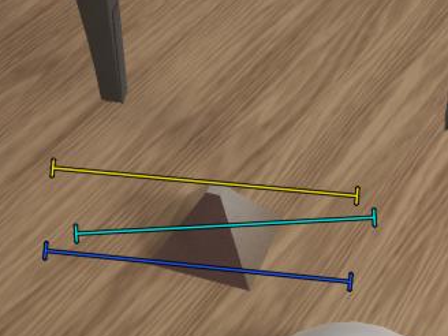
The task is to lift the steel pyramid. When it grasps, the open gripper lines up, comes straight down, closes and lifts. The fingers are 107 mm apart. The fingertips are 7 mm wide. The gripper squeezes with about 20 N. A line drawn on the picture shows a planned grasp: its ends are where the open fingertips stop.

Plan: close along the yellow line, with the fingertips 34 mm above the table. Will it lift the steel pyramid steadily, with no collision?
No.
